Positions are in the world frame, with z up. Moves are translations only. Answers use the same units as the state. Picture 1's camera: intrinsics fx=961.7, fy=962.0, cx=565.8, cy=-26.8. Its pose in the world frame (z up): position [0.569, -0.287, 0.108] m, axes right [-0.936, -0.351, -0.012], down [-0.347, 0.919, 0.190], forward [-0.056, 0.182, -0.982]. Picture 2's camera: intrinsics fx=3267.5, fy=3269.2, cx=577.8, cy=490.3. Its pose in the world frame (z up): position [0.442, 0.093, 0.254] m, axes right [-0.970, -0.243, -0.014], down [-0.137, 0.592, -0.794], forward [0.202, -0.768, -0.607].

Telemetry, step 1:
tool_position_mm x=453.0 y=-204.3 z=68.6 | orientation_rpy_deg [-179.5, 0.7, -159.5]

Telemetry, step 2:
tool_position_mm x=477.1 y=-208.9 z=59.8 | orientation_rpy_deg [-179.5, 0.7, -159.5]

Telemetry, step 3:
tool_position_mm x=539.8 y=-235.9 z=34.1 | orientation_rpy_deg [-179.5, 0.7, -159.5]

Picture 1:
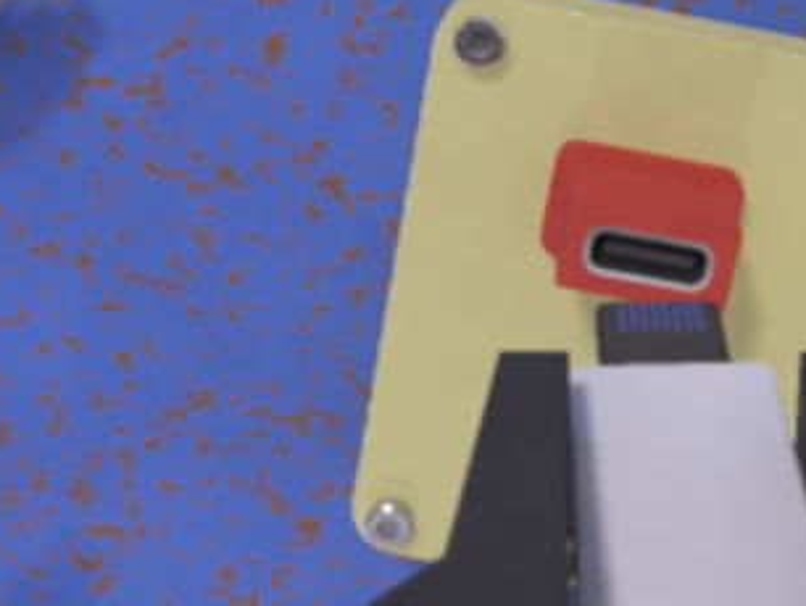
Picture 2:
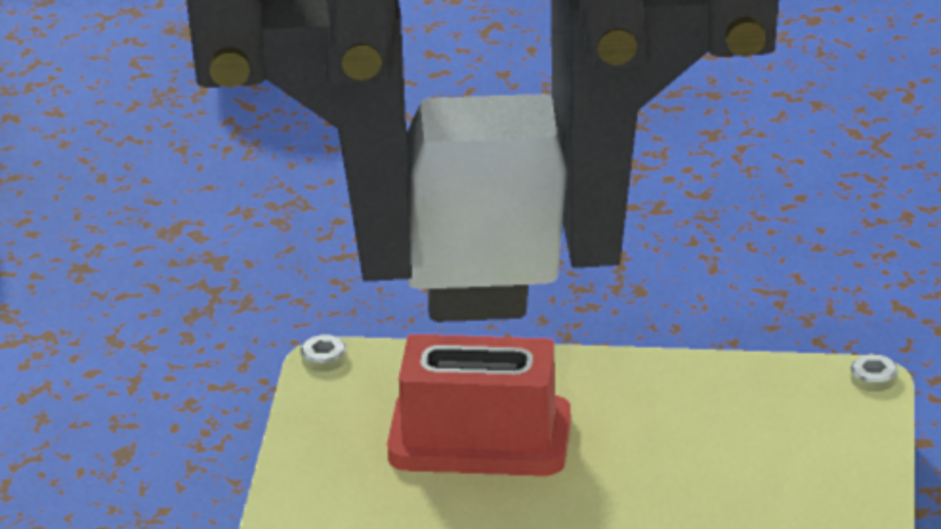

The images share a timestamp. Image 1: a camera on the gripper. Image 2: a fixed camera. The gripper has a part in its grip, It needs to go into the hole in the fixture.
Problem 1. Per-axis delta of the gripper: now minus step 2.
x=62.7 y=-27.0 z=-25.7
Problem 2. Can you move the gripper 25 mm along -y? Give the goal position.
x=539.8 y=-260.9 z=34.1
